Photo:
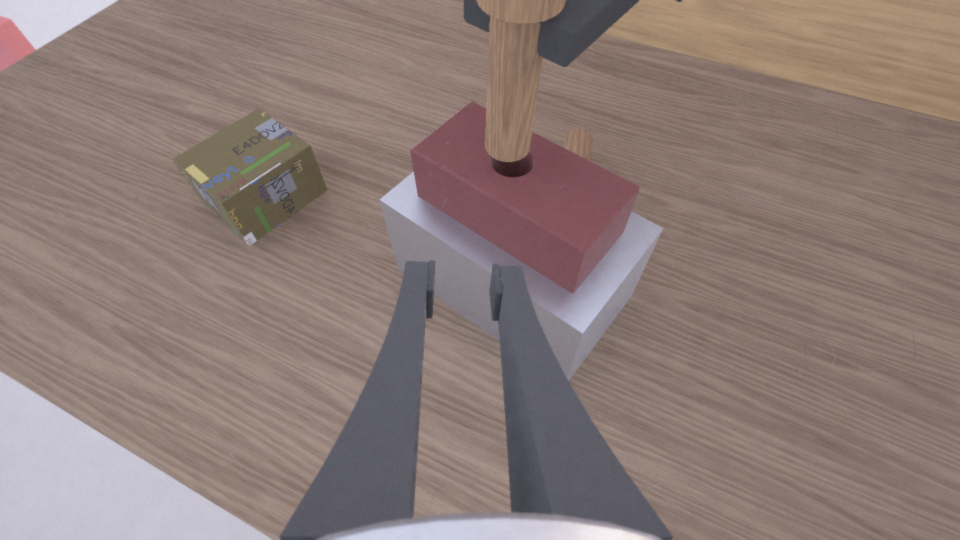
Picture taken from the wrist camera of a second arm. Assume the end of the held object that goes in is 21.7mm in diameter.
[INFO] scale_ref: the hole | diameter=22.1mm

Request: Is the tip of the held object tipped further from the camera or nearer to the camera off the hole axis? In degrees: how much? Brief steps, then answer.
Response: Tip at x=507, y=148
50 mm back along its center line: x=515, y=55
If it were straight, that would be at x=511, y=54
The difference has a component of 1.1 px nearer to the camera
At about 1.47 px/mm, that's 1.1 / 1.47 = 0.7 mm
Its back end leans asin(0.7 / 50) = 1° that way, so its tip points further from the camera
Answer: further, 1 deg

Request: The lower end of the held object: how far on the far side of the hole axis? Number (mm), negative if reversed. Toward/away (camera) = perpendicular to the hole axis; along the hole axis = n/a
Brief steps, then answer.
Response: Tip at x=507, y=148, hole at x=512, y=161
Gap along the axis ≈ 10.6 mm
Pushed straight in, it lands at x=506, y=164
Its miss has a component of 3.5 px nearer to the camera
Scale that way ≈ 1.41 px/mm
Offset = 3.5 / 1.41 = 2.5 mm
Answer: -2.5

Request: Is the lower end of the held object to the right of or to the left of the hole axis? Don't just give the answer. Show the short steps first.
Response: Tip at x=507, y=148, hole at x=512, y=161
Gap along the axis ≈ 10.6 mm
Pushed straight in, it lands at x=506, y=164
Its miss has a component of 5.8 px to the left
Scale that way ≈ 1.99 px/mm
Offset = 5.8 / 1.99 = 2.9 mm
Answer: left
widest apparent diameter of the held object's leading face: 36 px
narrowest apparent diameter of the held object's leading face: 25 px
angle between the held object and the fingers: 90 deg
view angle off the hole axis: 46 deg
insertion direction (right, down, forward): [0.01, 0.56, 0.83]
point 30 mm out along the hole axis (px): x=515, y=113
